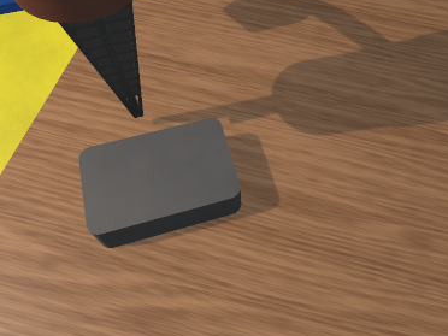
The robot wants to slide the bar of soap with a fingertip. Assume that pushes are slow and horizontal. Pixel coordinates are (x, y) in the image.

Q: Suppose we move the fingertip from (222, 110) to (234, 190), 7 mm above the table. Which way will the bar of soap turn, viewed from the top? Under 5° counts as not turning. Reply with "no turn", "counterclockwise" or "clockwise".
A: clockwise
